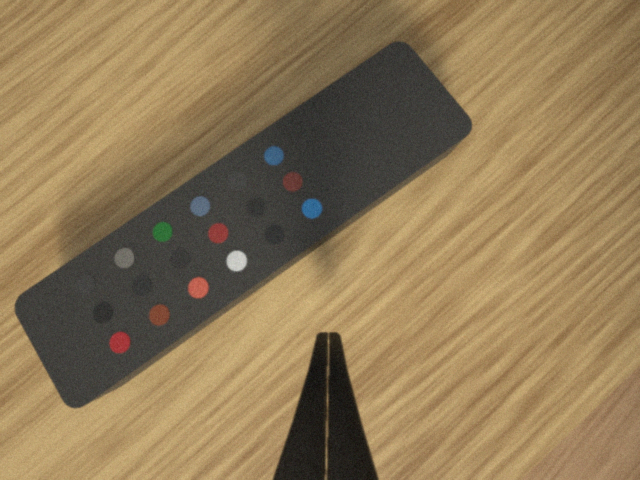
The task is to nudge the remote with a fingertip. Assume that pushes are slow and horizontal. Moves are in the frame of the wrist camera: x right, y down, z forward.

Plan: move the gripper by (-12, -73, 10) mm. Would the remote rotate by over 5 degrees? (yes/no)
yes

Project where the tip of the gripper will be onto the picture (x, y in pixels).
(297, 138)

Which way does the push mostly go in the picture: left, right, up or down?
up
